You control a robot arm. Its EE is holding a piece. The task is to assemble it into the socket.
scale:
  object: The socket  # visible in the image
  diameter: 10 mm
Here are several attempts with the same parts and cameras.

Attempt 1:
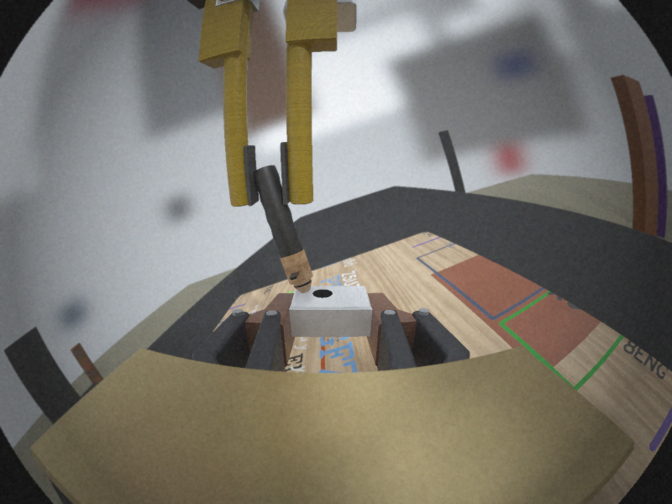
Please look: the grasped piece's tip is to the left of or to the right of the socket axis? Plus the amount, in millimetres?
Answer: Left, 8.5 mm
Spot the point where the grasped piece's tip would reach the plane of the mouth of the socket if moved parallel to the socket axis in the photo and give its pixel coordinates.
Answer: [305, 292]

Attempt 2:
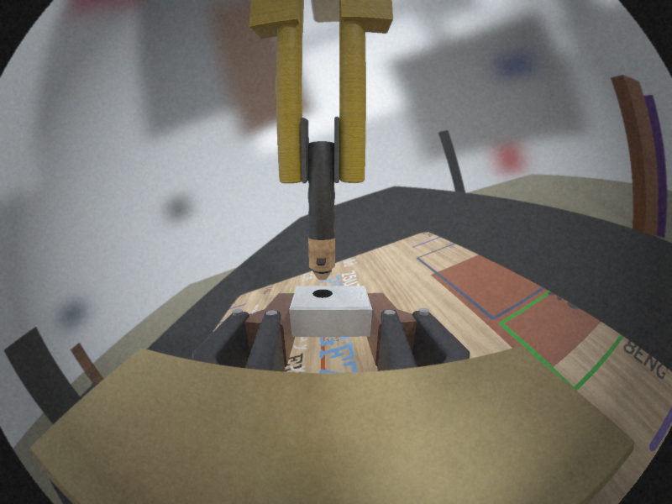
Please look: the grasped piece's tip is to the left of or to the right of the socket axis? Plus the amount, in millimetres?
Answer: 0.0 mm
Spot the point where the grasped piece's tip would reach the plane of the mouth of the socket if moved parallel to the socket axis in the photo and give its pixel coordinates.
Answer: [322, 293]

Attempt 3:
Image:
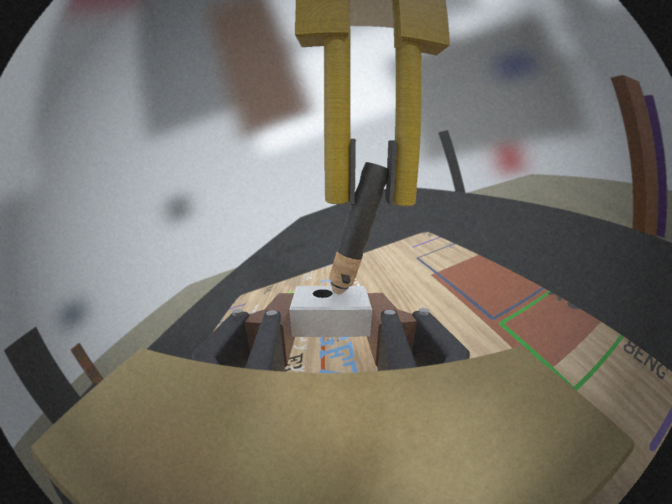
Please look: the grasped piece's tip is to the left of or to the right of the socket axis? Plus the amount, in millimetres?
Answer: Right, 7.4 mm
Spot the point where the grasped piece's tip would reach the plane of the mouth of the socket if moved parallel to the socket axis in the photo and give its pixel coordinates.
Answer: [337, 293]

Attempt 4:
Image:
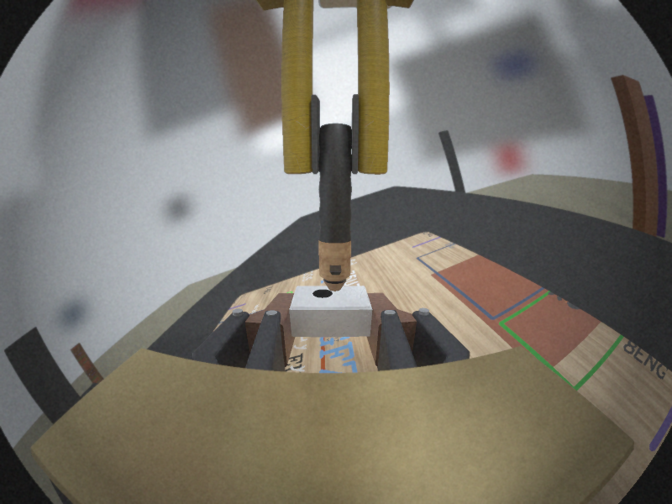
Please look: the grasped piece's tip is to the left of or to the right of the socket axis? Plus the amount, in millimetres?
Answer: Right, 5.5 mm
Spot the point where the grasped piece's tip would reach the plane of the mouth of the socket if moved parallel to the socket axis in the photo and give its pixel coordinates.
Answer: [334, 312]

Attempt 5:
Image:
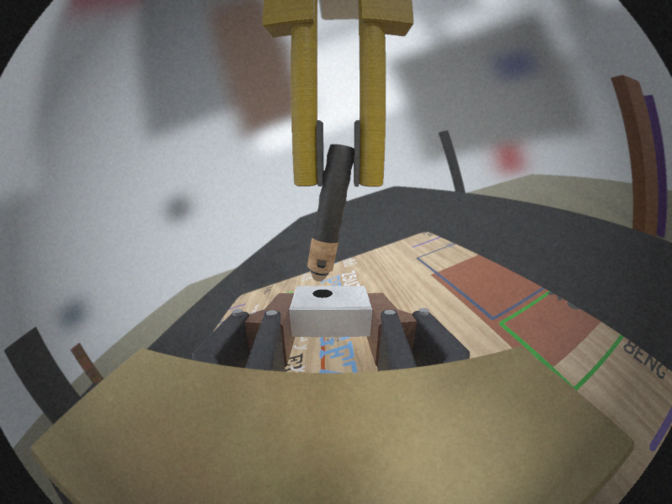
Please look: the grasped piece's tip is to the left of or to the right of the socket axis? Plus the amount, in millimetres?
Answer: Left, 2.1 mm
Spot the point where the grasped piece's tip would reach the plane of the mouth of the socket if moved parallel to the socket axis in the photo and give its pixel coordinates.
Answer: [318, 293]
